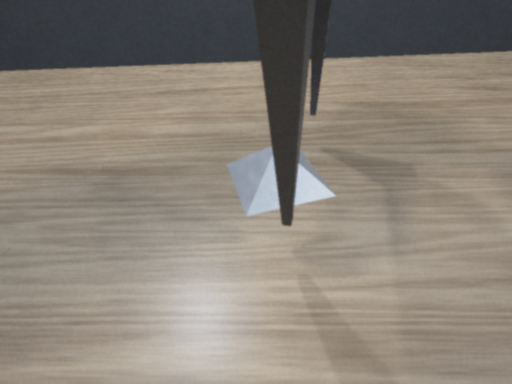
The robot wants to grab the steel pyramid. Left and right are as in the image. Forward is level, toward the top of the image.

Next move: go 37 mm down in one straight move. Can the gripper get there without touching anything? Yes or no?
No
